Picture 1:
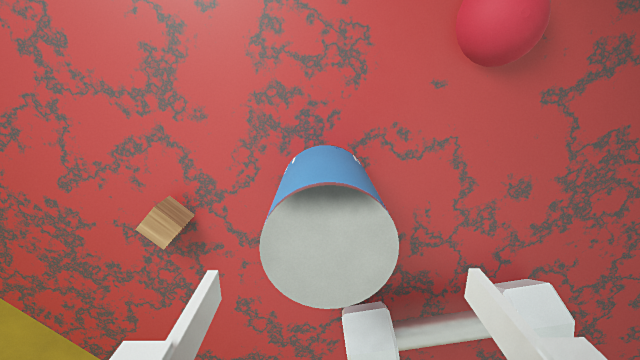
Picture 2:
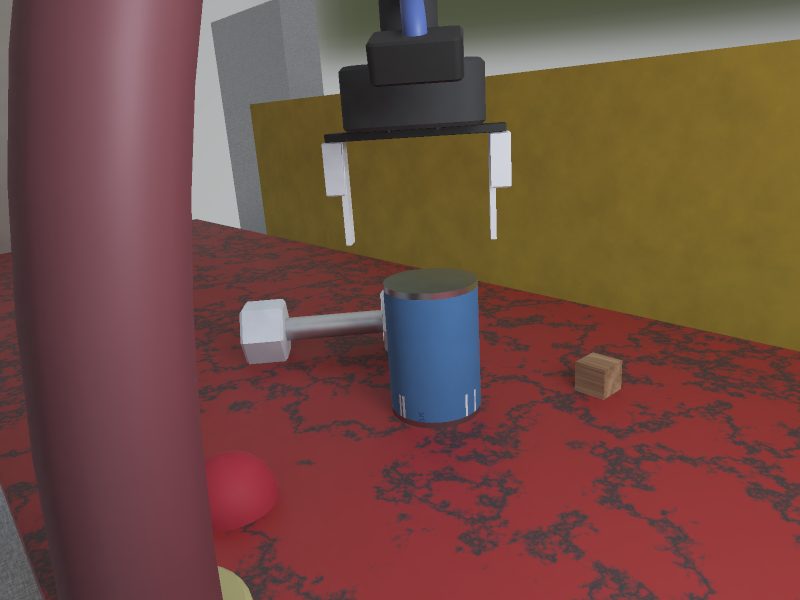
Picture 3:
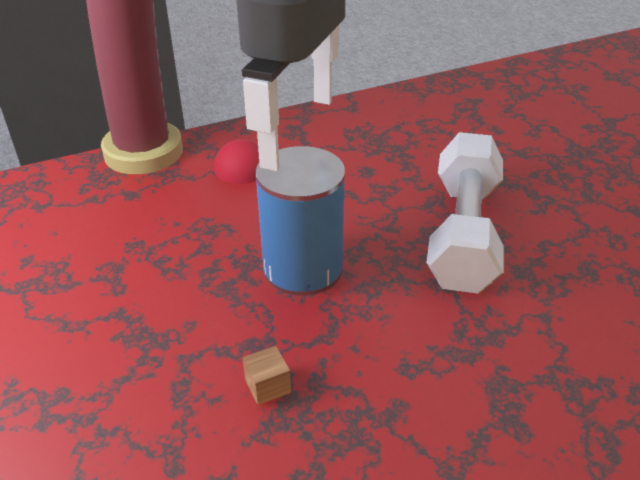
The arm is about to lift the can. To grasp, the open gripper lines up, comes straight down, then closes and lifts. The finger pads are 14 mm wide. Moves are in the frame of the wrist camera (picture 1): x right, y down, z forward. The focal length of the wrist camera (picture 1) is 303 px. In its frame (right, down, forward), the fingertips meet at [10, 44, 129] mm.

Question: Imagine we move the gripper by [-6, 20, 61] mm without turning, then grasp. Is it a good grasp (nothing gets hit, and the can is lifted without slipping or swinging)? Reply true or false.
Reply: false

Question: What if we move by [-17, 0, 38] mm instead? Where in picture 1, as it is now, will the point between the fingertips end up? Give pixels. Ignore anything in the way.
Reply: [307, 259]

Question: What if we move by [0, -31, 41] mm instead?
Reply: [337, 202]

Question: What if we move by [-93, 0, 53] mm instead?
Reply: [182, 253]

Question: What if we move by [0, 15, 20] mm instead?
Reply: [340, 301]
